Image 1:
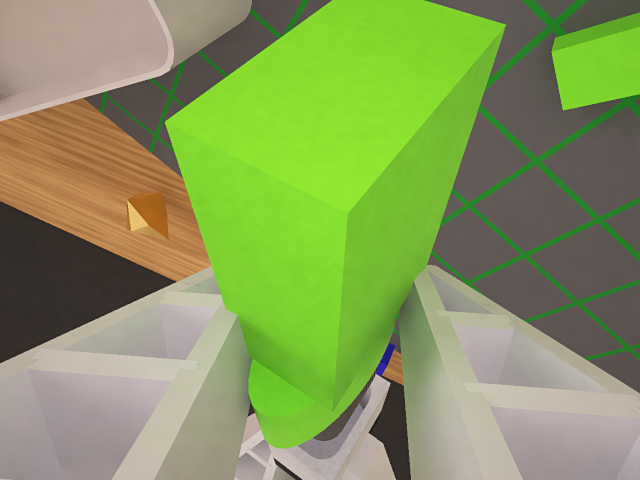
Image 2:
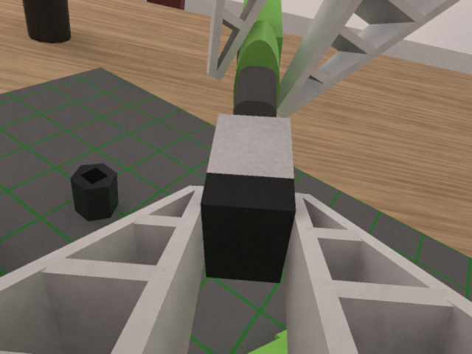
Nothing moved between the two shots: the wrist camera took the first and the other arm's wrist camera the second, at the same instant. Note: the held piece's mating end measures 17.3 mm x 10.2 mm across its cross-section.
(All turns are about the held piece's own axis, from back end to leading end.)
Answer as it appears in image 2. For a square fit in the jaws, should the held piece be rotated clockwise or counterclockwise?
clockwise

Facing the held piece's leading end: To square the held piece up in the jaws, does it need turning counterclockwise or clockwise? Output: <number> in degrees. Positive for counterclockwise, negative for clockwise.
-30

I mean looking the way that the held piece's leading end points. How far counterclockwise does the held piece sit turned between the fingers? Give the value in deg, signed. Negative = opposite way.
-30

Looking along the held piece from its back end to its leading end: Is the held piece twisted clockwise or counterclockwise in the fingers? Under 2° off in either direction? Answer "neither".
clockwise
